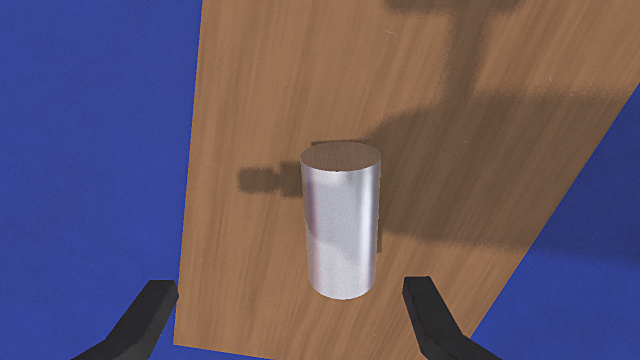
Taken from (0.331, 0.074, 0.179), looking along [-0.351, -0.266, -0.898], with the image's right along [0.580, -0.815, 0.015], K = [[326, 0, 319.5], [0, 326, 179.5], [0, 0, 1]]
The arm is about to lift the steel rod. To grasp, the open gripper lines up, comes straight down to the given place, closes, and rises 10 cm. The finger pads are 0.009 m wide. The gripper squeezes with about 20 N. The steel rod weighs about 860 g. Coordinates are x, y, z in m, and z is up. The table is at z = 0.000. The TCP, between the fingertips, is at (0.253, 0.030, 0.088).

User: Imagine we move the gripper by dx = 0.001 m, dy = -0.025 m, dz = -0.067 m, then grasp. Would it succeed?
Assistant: Yes.

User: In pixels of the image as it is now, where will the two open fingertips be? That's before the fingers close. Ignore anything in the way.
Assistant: (261, 220) and (407, 219)

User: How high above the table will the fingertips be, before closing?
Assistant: 0.021 m
